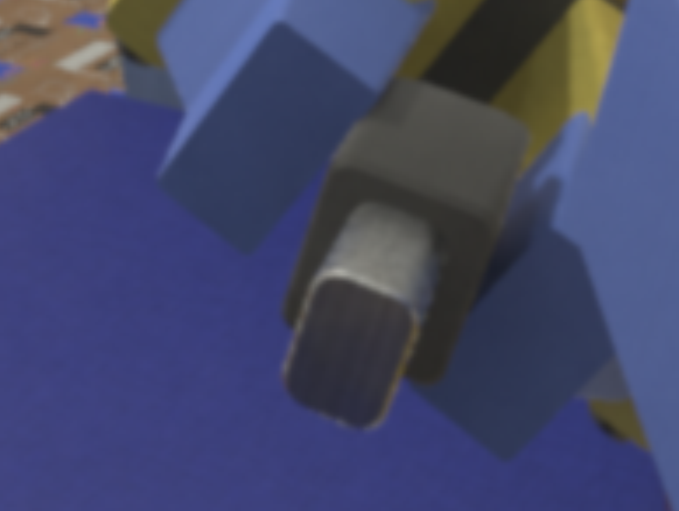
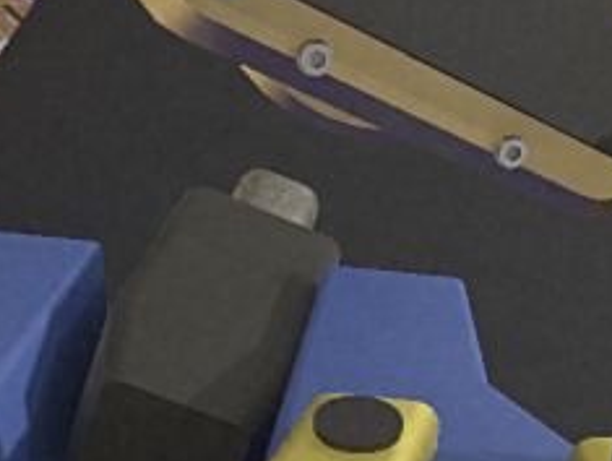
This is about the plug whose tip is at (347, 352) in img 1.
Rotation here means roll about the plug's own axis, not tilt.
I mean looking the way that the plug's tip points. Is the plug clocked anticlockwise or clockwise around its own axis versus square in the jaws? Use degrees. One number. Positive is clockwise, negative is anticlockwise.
18.3
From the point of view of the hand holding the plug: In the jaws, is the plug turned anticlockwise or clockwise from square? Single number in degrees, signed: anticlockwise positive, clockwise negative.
-18.3
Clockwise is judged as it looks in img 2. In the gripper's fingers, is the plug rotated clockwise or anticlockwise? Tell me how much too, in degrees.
18.3° clockwise
